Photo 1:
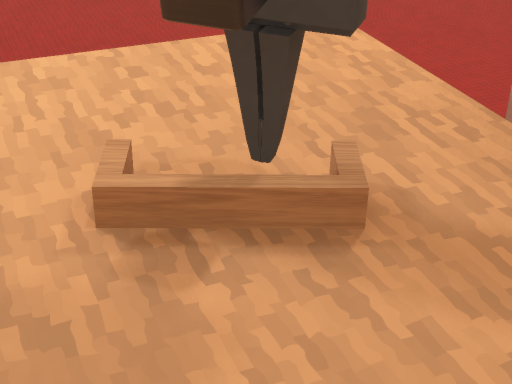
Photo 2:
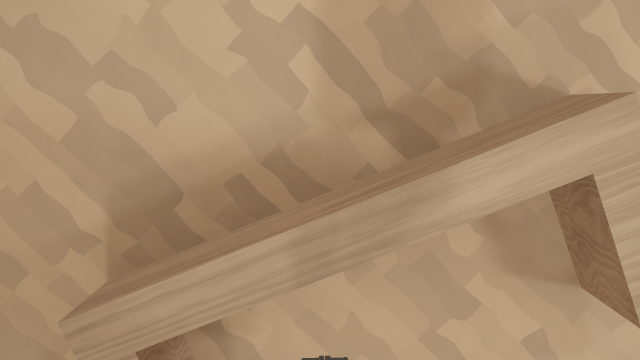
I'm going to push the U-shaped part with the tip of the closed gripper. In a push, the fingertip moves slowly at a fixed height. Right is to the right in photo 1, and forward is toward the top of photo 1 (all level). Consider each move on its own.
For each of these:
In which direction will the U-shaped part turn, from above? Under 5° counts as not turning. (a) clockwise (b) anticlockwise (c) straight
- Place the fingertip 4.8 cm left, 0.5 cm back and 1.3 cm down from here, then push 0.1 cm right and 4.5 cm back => b
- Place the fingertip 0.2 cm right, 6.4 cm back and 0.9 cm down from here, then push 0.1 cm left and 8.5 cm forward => b
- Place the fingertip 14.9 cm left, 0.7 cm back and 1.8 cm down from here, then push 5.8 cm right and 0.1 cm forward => c
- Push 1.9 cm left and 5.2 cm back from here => a
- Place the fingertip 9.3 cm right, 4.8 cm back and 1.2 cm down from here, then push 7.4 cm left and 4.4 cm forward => b
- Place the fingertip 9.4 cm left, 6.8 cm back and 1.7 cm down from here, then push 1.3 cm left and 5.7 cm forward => a
